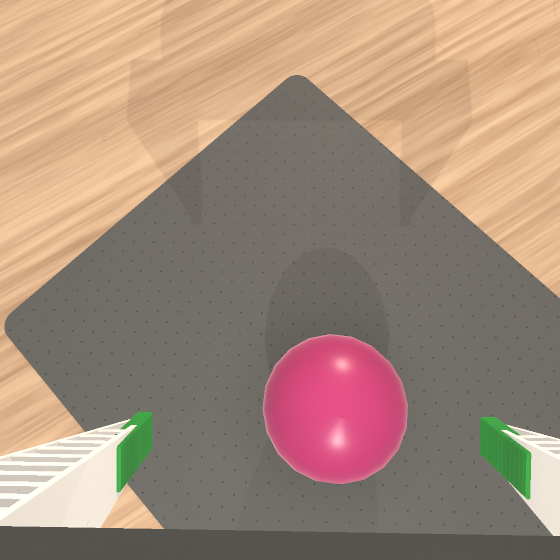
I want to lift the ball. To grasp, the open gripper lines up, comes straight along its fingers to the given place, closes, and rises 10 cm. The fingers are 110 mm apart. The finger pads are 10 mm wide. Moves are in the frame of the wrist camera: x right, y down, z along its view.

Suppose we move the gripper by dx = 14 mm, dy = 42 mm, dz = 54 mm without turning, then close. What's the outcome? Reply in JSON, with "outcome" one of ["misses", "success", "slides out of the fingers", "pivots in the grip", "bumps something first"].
{"outcome": "slides out of the fingers"}

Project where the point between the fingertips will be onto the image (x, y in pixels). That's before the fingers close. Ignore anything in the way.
(336, 482)

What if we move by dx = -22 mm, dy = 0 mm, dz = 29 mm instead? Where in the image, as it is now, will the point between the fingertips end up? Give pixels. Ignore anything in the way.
(253, 407)

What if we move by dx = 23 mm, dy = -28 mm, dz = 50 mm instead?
(356, 332)

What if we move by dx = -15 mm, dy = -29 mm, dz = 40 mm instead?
(273, 333)

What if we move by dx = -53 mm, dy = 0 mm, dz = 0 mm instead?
(159, 433)
